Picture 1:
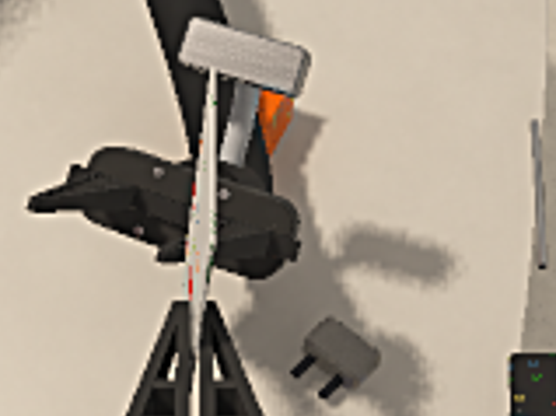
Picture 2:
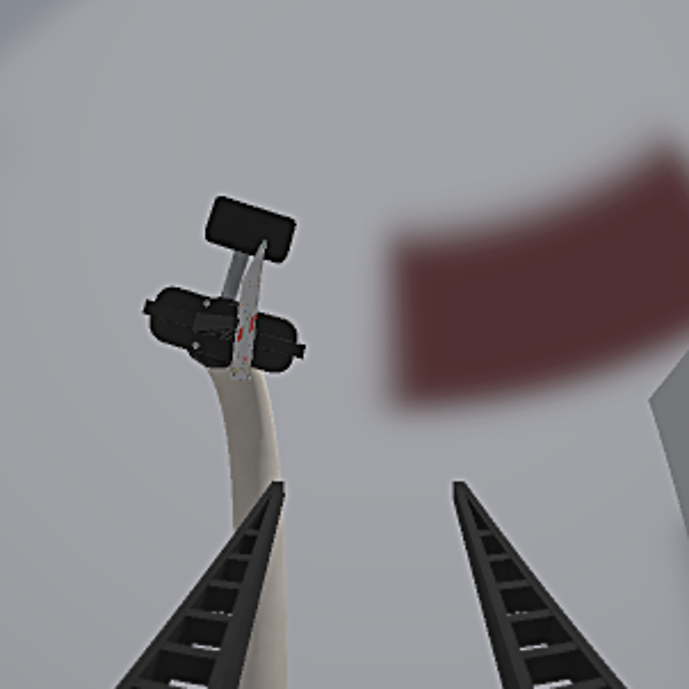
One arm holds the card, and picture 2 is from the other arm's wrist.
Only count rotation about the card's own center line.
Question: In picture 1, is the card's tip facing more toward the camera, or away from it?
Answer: Away
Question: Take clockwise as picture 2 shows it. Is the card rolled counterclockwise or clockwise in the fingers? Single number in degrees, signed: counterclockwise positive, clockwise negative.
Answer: 7
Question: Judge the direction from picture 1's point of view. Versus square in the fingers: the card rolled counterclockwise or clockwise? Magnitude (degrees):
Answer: 7 degrees clockwise
